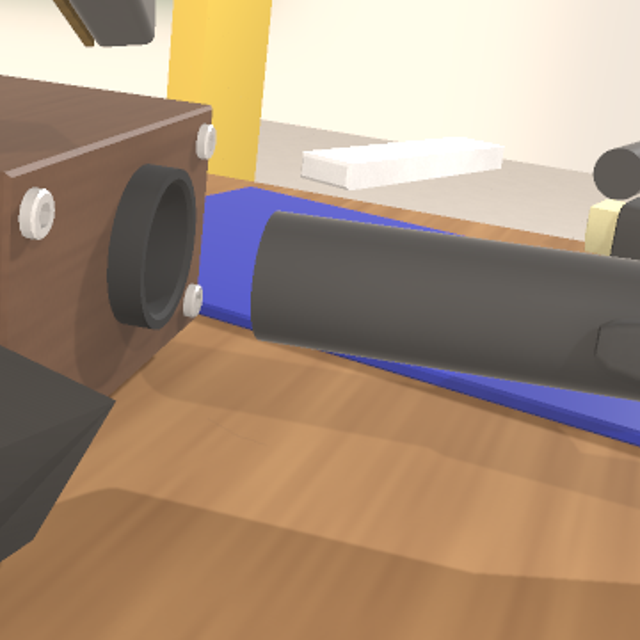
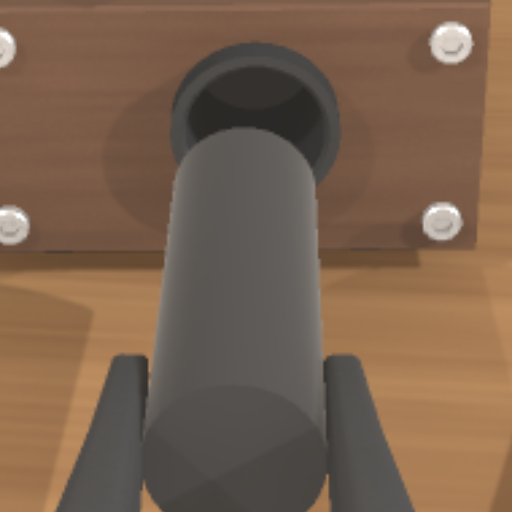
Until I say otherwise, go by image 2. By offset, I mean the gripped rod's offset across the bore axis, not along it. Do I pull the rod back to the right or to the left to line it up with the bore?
right

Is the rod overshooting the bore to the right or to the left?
left

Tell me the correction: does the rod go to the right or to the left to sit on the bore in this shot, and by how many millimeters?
To the right, 2 millimeters

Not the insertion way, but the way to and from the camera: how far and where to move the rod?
1 mm closer to the camera
